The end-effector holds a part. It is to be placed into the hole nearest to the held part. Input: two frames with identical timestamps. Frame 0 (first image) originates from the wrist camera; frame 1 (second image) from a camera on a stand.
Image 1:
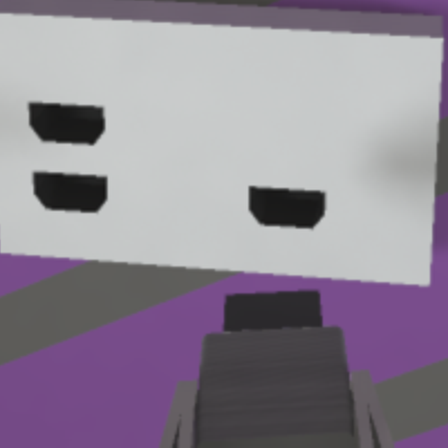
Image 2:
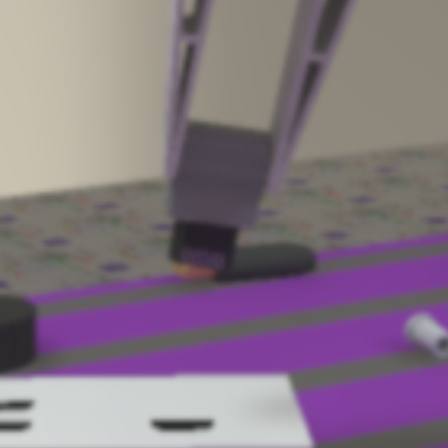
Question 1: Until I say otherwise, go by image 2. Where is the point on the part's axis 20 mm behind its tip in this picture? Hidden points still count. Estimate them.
x=217, y=177

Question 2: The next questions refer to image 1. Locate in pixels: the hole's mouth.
x=286, y=208

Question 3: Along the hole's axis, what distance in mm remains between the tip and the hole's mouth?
37.7 mm

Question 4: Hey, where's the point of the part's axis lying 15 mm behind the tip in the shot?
x=274, y=382

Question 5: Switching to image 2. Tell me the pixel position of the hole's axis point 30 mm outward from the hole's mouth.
x=186, y=302

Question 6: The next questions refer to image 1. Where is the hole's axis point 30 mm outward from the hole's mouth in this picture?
x=261, y=306

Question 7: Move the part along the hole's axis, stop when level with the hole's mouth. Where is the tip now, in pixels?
x=302, y=186

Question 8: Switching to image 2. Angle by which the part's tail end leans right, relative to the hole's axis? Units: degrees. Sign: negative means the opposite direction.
+10

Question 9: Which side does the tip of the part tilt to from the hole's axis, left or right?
left

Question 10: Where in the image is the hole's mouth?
x=182, y=425

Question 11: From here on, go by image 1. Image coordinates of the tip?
x=272, y=312

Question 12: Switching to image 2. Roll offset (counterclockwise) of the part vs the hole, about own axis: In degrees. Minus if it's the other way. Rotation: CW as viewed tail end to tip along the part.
+1

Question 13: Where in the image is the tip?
x=199, y=264

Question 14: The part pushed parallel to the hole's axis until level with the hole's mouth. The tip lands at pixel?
x=194, y=418

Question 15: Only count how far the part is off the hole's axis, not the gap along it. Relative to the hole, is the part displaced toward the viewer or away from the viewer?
Away from the viewer

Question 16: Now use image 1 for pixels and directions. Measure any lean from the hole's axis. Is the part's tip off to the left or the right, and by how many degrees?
The left, 9°

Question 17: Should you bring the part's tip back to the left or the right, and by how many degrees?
The right, 9°
